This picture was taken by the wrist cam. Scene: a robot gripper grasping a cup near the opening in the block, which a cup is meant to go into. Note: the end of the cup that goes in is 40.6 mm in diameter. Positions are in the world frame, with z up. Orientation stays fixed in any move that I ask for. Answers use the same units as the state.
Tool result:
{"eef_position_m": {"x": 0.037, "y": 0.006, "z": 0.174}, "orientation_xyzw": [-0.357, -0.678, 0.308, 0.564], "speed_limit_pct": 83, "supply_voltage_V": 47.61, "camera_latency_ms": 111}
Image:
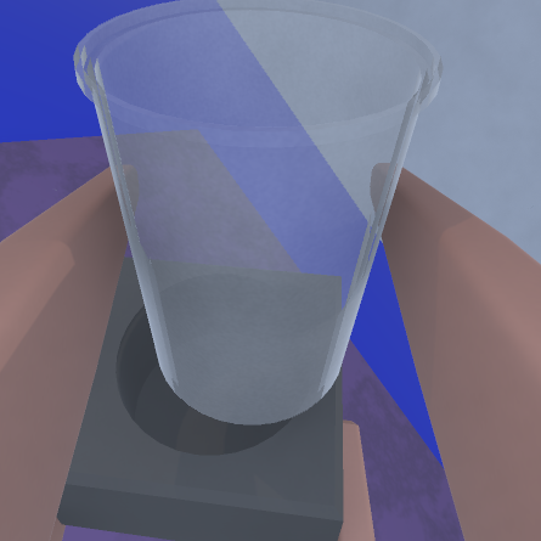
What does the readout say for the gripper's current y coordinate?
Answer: 0.006

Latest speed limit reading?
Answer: 83%
